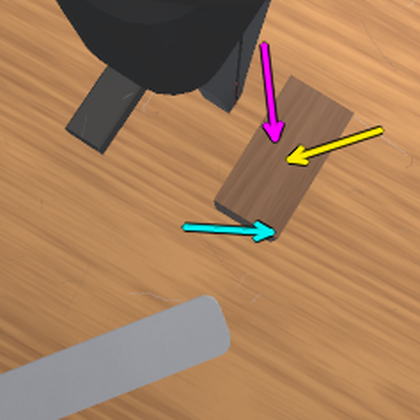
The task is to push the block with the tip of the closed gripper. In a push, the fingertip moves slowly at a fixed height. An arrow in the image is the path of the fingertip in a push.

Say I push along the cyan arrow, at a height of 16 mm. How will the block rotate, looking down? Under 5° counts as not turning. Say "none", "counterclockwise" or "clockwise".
counterclockwise
